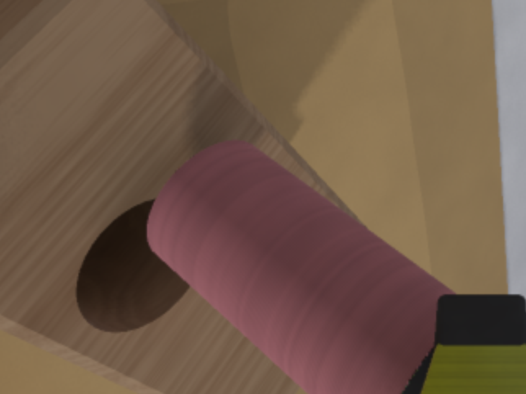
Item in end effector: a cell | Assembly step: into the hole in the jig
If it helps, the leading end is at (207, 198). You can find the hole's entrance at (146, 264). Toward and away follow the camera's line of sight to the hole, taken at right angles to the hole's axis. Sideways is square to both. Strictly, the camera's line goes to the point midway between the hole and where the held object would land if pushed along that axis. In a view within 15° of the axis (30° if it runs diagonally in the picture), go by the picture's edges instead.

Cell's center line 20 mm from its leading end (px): (293, 269)
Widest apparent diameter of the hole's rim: 157 px
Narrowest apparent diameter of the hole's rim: 103 px
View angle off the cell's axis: 53°
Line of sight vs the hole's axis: 42°
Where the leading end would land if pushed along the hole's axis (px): (176, 181)
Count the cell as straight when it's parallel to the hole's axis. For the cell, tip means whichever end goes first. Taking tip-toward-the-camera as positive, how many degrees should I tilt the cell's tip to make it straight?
-10 degrees
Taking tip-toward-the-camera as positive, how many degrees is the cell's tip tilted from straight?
10 degrees
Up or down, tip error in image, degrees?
Up 7°
